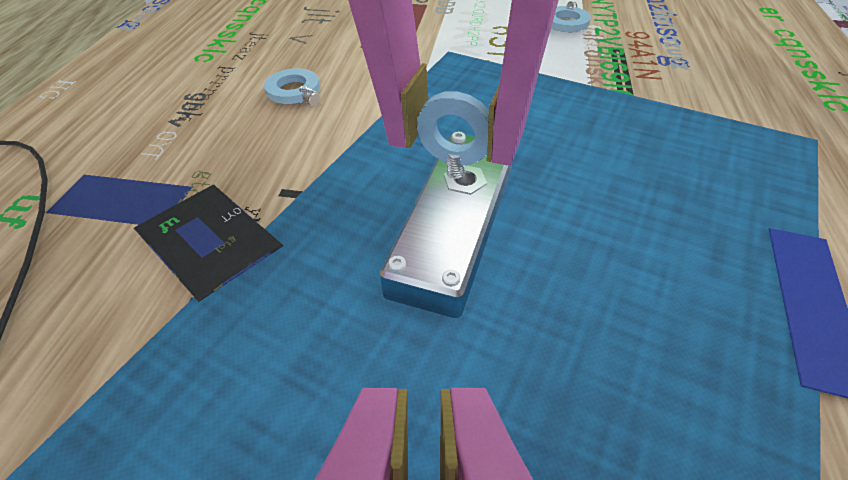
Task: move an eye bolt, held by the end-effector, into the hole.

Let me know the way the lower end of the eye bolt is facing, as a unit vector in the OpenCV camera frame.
[0.06, 0.68, 0.73]
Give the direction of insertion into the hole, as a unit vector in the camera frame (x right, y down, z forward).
[0.02, 0.67, 0.74]
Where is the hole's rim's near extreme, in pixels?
(464, 184)
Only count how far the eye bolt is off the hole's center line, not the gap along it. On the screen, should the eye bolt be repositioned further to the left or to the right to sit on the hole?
It should be repositioned further to the right.
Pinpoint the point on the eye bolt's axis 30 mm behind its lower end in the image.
(455, 111)
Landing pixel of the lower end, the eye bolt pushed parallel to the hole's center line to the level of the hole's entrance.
(455, 174)
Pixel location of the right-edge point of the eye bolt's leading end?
(465, 173)
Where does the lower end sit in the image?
(456, 173)
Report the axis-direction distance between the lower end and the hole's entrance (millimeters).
0.3 mm
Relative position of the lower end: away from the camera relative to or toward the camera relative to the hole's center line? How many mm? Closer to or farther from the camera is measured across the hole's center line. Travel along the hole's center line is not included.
Away, 2.3 mm
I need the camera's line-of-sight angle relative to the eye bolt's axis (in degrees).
50°
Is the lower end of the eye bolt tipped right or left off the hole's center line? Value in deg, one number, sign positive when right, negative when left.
+3
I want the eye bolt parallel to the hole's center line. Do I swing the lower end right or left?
Left
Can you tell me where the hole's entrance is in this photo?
(465, 178)
